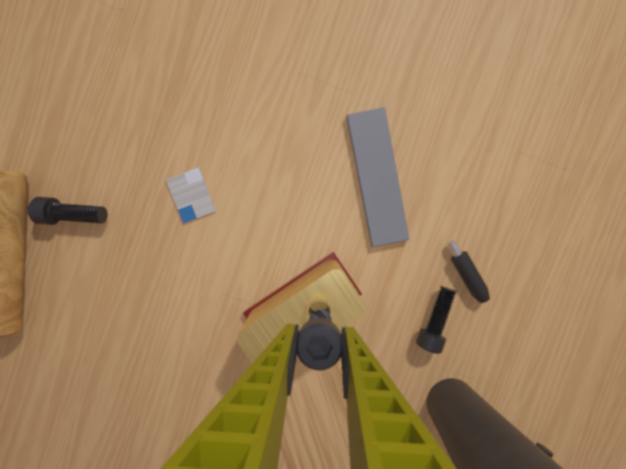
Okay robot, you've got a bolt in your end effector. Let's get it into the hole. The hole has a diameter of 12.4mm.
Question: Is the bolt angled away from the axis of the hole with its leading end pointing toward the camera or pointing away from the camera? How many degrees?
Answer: Away, 3.7°

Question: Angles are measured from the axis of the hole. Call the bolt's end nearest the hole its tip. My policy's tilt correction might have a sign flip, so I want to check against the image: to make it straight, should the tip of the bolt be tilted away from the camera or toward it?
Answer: The tip should be tilted toward the camera.

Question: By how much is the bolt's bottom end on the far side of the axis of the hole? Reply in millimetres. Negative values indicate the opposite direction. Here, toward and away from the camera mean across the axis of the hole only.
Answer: 0.1

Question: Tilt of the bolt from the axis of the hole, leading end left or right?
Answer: Right

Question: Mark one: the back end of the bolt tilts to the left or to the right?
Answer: left
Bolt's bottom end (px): x=320, y=320
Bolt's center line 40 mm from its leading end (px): x=319, y=344
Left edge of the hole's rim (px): x=308, y=313
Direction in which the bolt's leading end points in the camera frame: [0.03, 0.00, 1.00]
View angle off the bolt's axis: 13.5°
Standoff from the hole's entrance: 15.4 mm
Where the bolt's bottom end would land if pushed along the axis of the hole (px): x=319, y=312
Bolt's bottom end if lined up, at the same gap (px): x=320, y=320
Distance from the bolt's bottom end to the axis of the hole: 0.1 mm
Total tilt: 4.2°
